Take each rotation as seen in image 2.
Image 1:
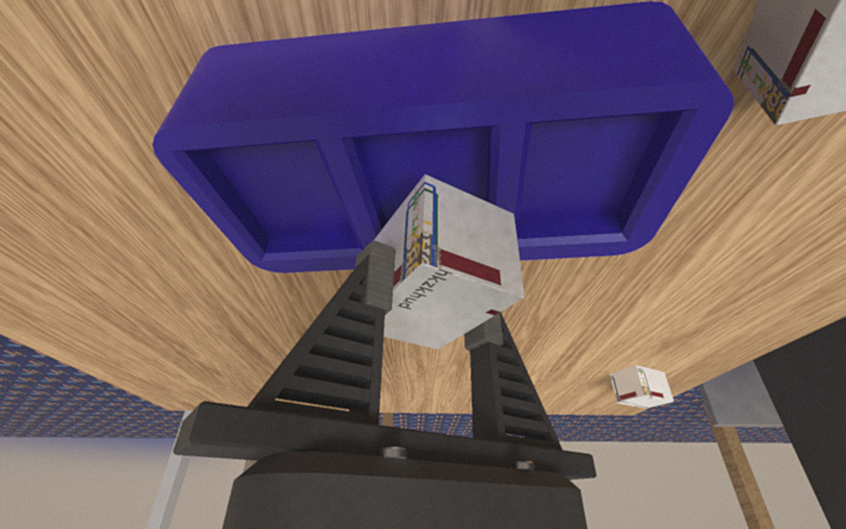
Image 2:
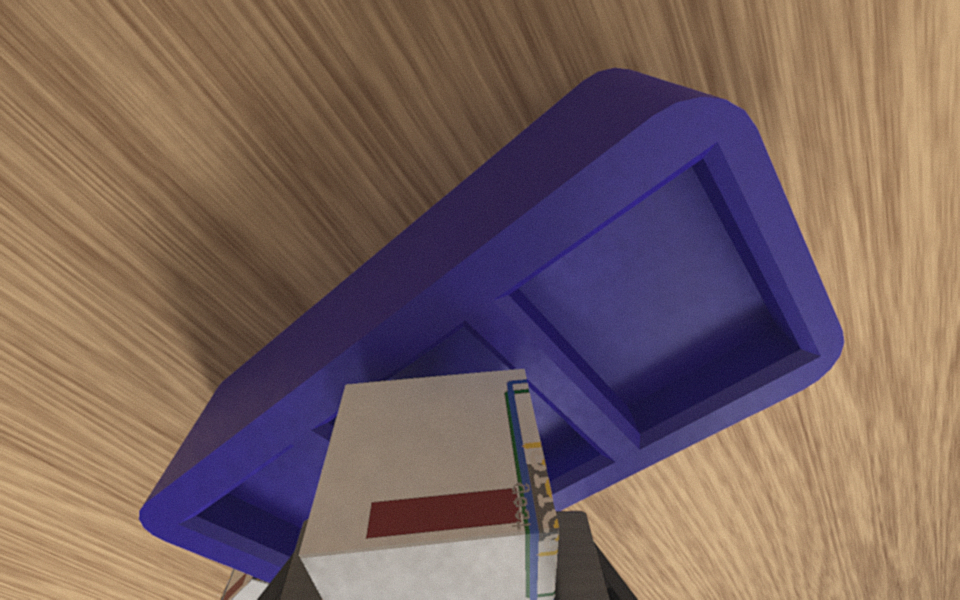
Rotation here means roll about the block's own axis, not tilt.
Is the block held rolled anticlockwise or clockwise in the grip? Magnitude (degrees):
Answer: 6.0 degrees anticlockwise

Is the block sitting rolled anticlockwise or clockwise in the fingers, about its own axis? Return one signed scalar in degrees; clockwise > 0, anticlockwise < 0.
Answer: -6.0
